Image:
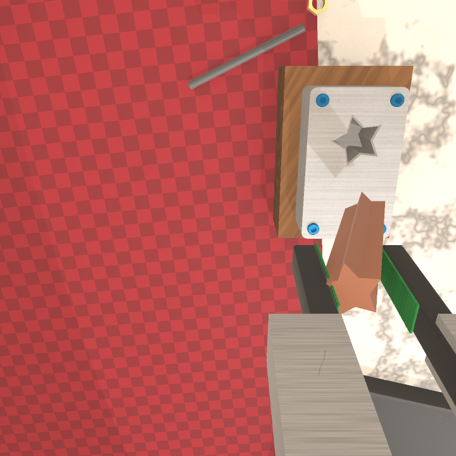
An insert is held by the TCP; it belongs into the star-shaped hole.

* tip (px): (366, 210)
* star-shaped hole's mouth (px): (357, 140)
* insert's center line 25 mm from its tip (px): (362, 231)
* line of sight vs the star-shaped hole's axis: 19 degrees
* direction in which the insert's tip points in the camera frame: [0.34, -0.34, 0.88]
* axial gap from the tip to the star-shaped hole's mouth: 24.4 mm
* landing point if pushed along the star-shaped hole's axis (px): (350, 194)
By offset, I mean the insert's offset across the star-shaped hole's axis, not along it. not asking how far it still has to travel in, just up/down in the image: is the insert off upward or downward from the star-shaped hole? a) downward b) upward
a
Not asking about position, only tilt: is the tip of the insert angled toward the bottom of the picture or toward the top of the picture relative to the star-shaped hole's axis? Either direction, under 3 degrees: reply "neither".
neither
